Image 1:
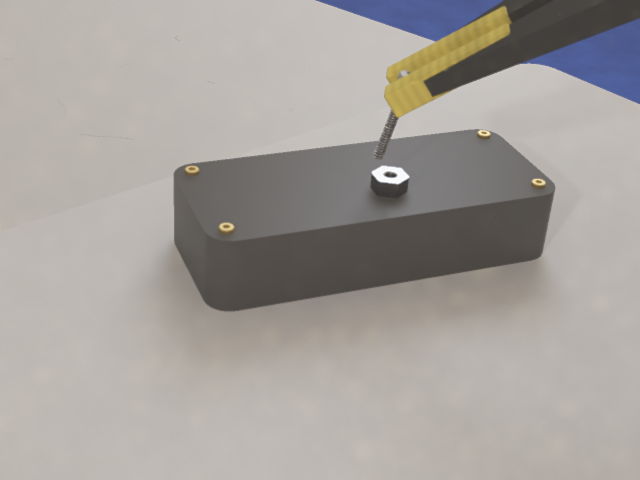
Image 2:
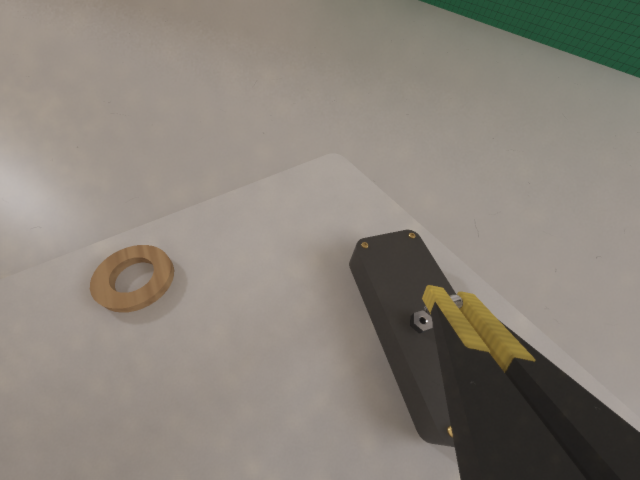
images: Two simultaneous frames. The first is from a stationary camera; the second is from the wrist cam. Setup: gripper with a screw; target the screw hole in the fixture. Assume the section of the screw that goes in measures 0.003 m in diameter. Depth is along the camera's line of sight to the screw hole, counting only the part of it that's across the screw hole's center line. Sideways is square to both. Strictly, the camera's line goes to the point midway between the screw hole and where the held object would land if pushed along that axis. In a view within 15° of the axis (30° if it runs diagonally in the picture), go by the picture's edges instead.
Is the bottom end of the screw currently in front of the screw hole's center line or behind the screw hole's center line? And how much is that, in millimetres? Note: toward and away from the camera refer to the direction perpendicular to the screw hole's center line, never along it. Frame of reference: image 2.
behind, 2.7 mm

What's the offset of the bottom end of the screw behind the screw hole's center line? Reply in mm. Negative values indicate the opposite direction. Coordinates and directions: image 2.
2.7

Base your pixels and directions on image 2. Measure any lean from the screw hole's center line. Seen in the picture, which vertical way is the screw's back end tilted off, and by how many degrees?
Down, 10°

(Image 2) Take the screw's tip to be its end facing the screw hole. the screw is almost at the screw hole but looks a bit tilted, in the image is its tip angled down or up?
its tip is angled up.

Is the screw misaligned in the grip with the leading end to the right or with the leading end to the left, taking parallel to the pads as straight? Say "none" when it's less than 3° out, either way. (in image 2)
none

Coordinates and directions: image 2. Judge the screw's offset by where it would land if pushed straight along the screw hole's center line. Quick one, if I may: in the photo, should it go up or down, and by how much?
Down, 2.9 mm

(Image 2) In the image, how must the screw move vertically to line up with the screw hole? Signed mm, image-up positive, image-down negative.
-2.9 mm

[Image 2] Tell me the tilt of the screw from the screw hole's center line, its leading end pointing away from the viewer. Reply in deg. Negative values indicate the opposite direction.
10
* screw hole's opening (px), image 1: (390, 174)
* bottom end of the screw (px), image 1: (377, 157)
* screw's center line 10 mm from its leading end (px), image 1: (389, 126)
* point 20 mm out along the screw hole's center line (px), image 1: (397, 108)
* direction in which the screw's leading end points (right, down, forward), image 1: [-0.30, 0.80, 0.52]
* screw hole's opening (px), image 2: (423, 320)
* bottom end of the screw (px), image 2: (427, 309)
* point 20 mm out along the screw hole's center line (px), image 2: (443, 305)
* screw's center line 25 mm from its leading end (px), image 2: (455, 301)
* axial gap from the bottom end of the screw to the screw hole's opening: 4.8 mm
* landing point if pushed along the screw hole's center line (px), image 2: (422, 312)
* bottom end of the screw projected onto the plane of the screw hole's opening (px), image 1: (376, 173)

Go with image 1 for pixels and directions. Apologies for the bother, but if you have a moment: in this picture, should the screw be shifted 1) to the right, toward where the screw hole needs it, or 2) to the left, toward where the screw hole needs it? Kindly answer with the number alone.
1

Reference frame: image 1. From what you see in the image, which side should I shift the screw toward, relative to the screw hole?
The right
